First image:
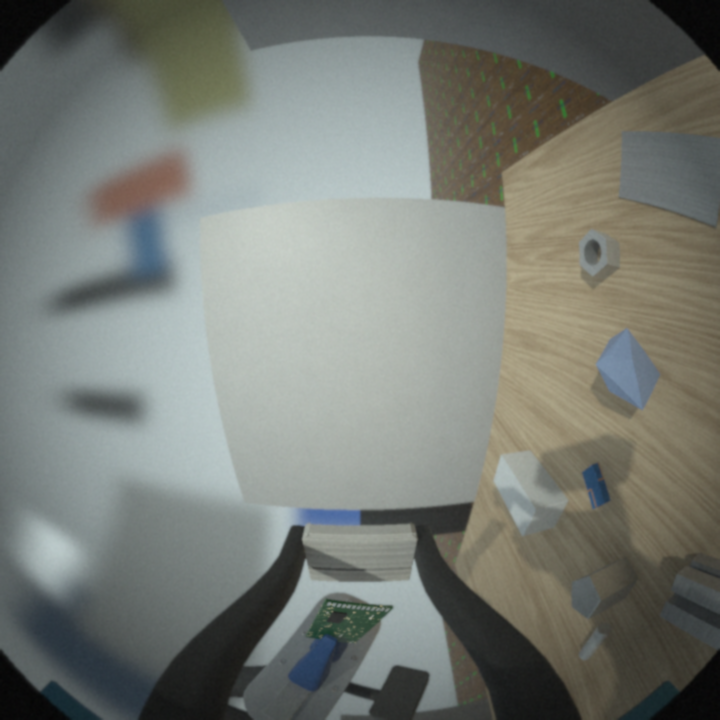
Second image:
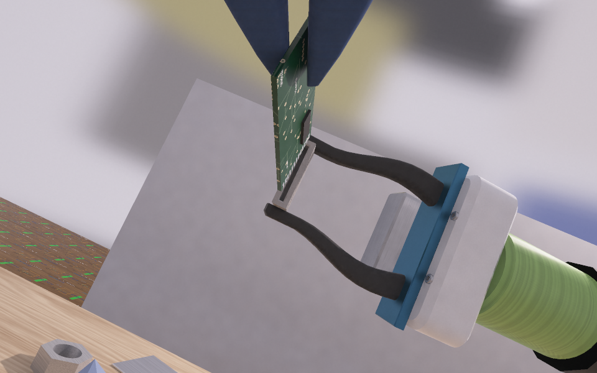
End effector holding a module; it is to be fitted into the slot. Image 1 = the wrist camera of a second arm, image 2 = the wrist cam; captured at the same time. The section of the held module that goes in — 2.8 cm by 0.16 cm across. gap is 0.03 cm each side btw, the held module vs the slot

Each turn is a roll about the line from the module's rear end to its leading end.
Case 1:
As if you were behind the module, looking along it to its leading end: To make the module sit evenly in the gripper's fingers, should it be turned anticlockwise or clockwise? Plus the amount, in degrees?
Anticlockwise, 25°
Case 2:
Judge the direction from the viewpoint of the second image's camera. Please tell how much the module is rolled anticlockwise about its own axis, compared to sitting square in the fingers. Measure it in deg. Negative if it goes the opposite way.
-25
